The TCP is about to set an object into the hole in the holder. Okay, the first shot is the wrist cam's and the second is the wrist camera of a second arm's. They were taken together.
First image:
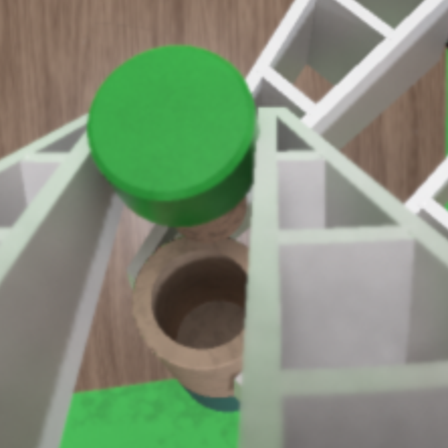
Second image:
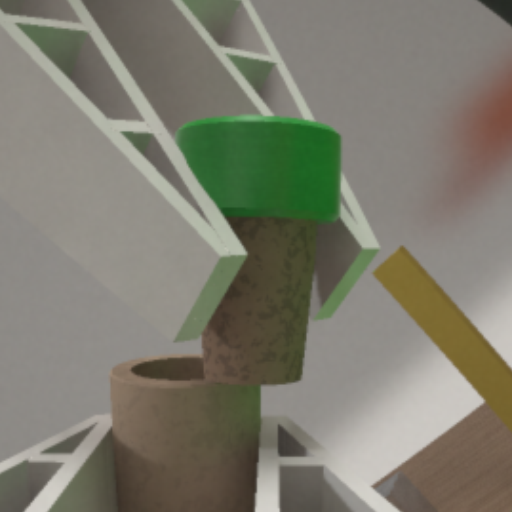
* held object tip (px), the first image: [207, 205]
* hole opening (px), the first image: [202, 299]
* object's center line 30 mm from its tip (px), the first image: [178, 140]
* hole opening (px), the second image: [185, 367]
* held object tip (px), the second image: [253, 377]
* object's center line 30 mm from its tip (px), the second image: [257, 184]
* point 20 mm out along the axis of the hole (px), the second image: [182, 254]
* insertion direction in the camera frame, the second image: [0.00, 0.98, 0.18]
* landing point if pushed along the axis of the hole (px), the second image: [253, 386]
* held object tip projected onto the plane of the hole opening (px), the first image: [208, 208]

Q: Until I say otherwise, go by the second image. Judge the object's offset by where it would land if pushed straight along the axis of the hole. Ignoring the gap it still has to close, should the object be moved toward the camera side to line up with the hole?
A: No

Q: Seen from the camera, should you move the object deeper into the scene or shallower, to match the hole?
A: Deeper

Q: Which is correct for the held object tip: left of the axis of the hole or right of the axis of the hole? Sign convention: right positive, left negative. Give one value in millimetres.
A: 11.3

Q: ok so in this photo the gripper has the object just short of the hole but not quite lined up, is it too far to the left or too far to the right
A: too far to the right

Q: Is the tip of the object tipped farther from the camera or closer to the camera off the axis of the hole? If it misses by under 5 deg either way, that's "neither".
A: neither

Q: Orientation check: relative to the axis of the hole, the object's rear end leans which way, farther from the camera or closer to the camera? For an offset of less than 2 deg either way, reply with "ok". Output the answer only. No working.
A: farther

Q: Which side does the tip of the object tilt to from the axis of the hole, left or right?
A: left

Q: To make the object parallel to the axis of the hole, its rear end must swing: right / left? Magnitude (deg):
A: left, 2 deg

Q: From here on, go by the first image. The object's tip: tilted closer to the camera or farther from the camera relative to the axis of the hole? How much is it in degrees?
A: farther, 1 deg
